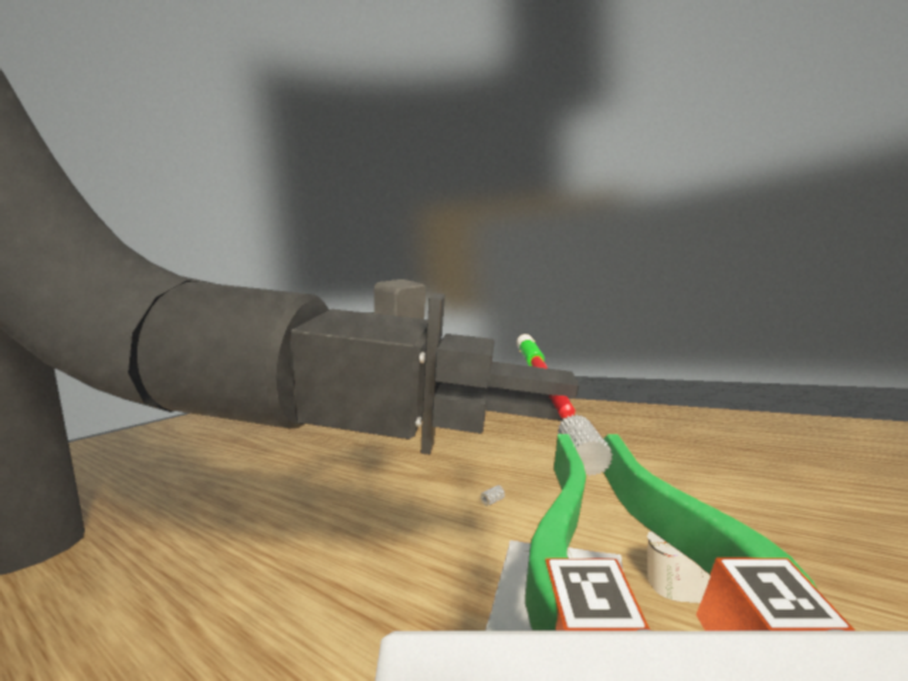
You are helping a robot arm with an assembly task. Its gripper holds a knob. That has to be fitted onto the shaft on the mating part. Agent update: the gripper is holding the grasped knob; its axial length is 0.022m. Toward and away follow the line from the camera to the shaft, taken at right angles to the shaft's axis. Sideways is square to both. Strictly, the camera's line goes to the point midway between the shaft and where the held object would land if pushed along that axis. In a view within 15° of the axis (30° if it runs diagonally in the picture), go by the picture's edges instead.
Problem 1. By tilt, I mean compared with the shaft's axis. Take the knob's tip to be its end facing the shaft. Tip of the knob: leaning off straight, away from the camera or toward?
Away
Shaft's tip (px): (568, 413)
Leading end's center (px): (574, 430)
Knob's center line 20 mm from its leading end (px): (590, 455)
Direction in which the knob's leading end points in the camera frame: [0.04, -0.25, 0.97]
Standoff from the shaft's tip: 13.8 mm
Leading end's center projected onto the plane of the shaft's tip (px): (564, 414)
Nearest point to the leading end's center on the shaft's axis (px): (578, 430)
